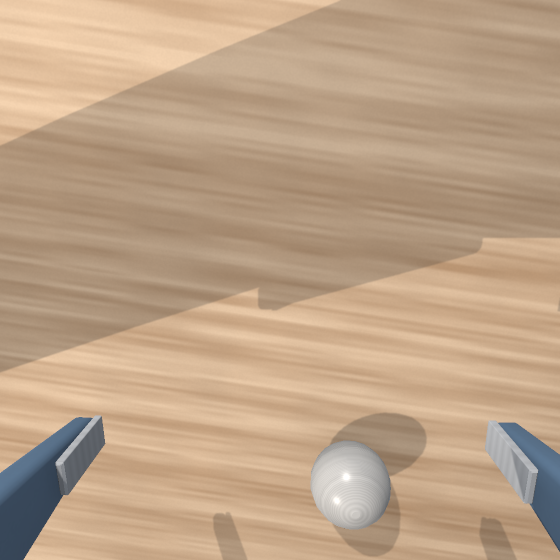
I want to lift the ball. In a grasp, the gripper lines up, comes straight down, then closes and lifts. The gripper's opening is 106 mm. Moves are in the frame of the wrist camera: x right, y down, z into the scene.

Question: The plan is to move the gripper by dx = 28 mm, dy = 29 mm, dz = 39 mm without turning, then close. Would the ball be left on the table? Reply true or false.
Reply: true
